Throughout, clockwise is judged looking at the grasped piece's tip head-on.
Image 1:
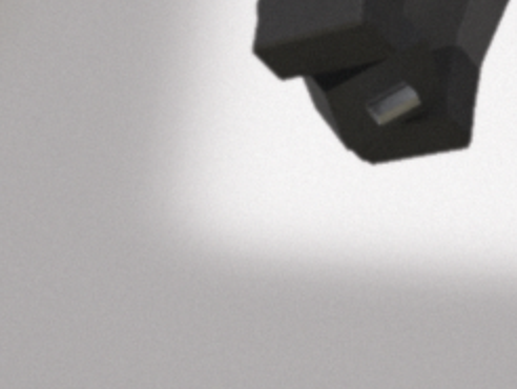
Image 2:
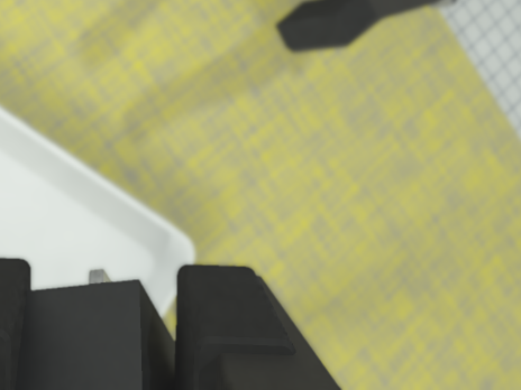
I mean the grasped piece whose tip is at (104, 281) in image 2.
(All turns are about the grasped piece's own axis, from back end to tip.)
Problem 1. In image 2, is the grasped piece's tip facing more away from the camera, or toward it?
Away
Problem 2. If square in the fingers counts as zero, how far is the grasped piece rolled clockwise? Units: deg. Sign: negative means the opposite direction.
17
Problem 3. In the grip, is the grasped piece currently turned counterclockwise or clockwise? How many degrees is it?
Clockwise, 17°
